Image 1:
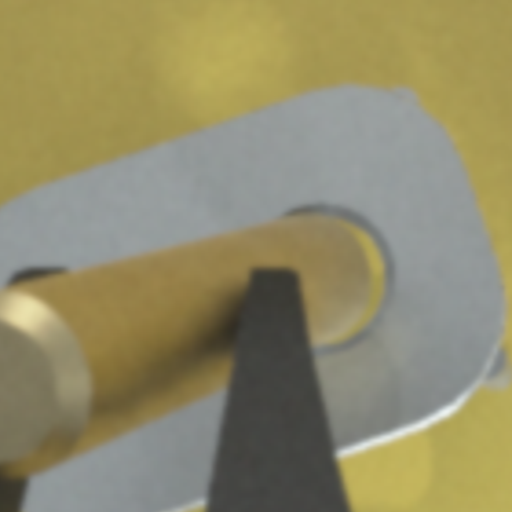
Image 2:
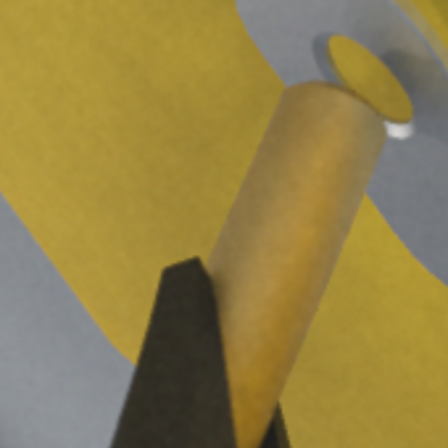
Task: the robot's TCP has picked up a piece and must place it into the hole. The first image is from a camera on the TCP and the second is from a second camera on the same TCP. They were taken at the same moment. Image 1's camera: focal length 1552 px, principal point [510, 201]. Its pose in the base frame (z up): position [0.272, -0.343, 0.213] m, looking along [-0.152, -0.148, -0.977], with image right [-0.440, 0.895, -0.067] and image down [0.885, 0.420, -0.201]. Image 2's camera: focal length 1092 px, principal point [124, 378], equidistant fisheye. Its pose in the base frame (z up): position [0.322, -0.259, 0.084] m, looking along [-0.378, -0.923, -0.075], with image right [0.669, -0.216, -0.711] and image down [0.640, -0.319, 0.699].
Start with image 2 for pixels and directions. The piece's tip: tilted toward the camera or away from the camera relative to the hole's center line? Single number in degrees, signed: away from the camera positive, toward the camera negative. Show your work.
If it were straight, the piece would be seen about 68° from end-on
It's seen about 64° from end-on
Its back end leans 68 - 64 = 4° toward the camera, so its tip points away from the camera
Answer: 4
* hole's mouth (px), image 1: [319, 279]
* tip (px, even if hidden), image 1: [317, 275]
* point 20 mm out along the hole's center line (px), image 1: [286, 252]
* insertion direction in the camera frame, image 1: [0.07, 0.20, 0.98]
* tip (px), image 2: [339, 105]
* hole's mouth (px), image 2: [363, 85]
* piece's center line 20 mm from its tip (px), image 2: [287, 227]
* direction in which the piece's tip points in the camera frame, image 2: [0.41, -0.90, 0.14]
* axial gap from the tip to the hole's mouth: 5.2 mm
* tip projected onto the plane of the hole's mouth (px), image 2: [363, 82]
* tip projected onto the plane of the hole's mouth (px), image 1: [324, 281]
